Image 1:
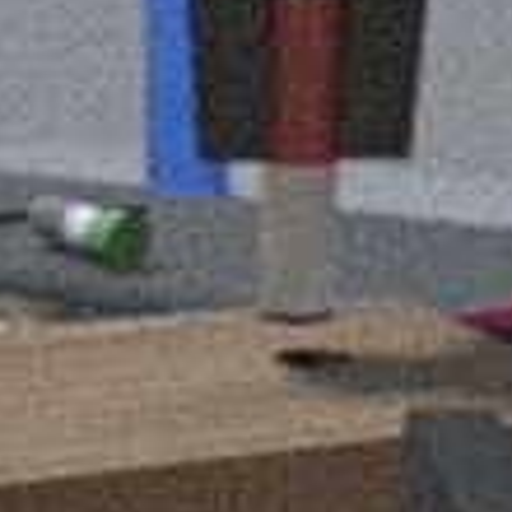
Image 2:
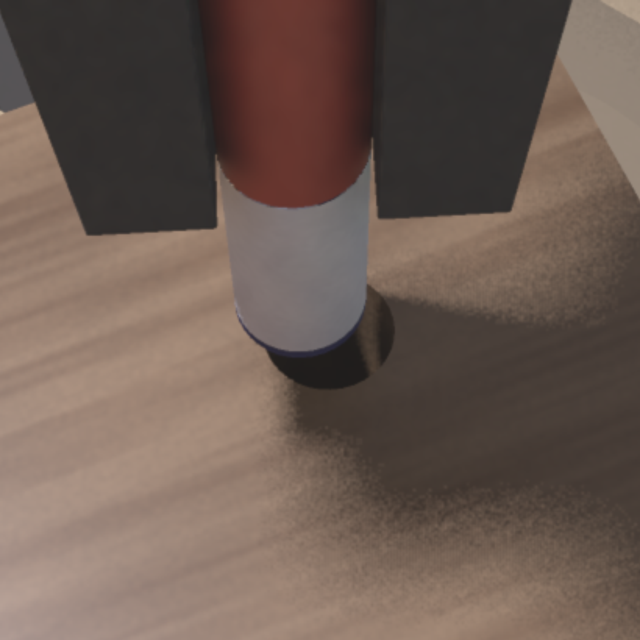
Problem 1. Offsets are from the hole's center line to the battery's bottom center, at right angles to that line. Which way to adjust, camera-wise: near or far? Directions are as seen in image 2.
Far.

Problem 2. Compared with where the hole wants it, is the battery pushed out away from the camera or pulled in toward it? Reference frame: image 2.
Pulled in

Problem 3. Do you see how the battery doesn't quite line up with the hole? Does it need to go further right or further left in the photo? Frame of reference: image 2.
It needs to go further right.

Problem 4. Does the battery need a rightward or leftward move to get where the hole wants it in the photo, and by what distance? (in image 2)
Rightward, 2.2 mm

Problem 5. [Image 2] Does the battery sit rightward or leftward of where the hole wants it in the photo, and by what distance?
Leftward, 2.2 mm
